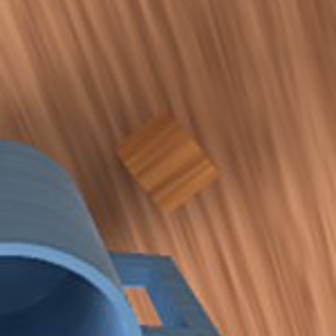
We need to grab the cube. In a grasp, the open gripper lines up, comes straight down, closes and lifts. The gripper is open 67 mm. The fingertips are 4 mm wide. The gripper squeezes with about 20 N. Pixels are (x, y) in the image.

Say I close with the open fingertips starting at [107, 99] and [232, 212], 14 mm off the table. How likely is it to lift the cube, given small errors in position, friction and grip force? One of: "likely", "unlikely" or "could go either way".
likely
